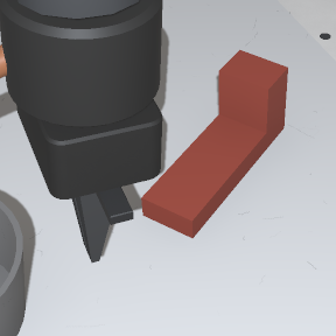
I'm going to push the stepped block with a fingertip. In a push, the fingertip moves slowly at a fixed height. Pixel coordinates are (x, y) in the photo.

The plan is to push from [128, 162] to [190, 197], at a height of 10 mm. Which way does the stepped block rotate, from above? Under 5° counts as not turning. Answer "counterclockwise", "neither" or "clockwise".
counterclockwise
